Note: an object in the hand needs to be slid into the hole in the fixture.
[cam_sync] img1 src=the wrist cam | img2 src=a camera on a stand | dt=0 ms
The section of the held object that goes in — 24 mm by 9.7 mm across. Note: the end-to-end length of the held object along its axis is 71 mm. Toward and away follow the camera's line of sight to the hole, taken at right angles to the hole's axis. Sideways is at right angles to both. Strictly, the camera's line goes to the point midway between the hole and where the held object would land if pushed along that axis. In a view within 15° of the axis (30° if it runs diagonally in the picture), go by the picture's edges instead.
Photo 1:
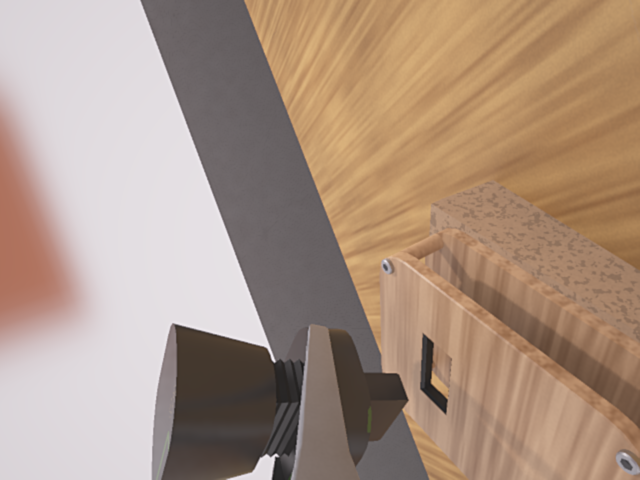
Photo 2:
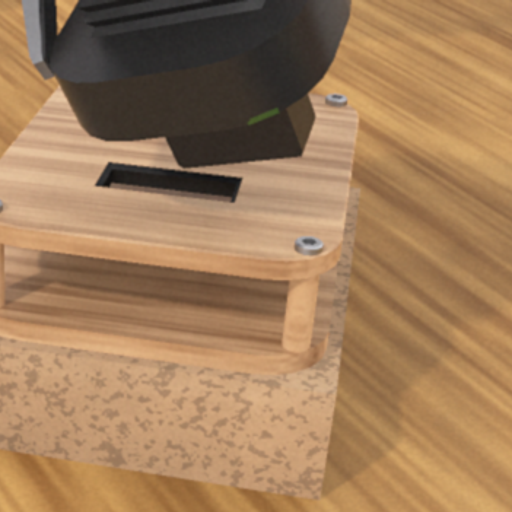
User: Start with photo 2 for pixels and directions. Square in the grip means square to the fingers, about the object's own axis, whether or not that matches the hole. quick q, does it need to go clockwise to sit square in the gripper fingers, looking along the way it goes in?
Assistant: no
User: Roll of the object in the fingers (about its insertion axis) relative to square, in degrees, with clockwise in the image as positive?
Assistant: 17°
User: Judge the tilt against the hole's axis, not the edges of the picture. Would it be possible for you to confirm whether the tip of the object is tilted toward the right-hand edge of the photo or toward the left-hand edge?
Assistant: It is tilted toward the right-hand edge.
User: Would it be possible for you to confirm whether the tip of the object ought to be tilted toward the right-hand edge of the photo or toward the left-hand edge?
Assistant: It ought to be tilted toward the left-hand edge.
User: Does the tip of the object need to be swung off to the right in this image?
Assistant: No.
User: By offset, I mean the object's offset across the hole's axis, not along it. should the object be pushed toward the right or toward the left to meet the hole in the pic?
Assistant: toward the left
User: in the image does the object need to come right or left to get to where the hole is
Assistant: left
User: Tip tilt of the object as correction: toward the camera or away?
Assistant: As correction, the tip should be tilted 15° toward the camera.
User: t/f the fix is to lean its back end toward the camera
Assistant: false
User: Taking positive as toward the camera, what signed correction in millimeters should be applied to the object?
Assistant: -8.8 mm
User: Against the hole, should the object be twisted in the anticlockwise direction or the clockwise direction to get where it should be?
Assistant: anticlockwise
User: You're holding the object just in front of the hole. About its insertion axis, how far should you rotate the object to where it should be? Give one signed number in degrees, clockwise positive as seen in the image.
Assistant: -11°
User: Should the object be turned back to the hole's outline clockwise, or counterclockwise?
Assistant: counterclockwise
